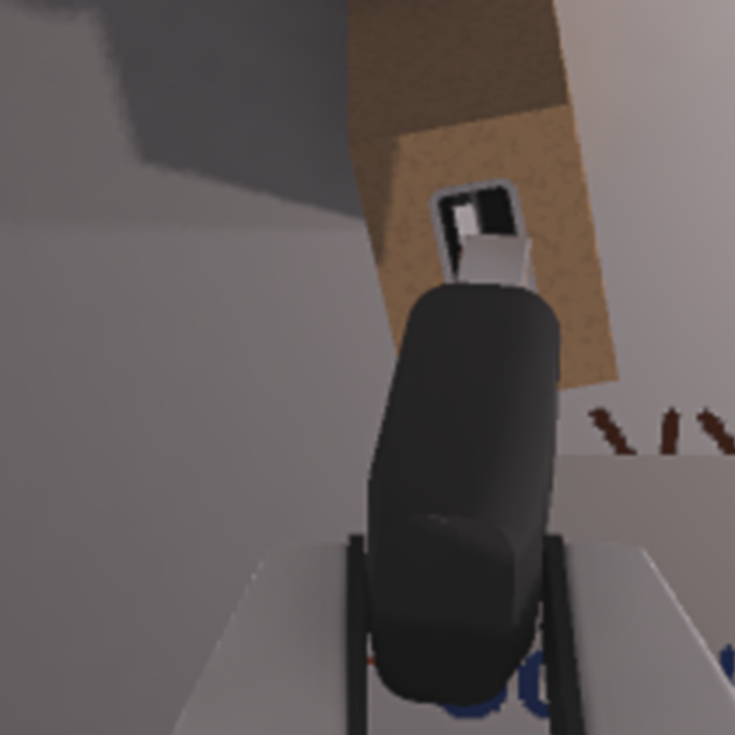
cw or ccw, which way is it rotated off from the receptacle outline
cw
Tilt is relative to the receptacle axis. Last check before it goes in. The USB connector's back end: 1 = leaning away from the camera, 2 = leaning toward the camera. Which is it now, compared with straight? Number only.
2
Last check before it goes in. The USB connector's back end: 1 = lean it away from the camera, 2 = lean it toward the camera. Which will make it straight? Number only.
1
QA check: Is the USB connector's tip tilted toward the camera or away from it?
The tip is tilted 7° away from the camera.
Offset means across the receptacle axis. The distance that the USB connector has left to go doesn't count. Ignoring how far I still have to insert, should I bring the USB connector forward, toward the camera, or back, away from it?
I should bring it back.
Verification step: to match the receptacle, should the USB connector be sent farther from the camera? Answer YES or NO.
YES
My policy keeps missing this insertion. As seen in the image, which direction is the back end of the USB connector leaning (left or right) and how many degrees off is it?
Left, 6 degrees
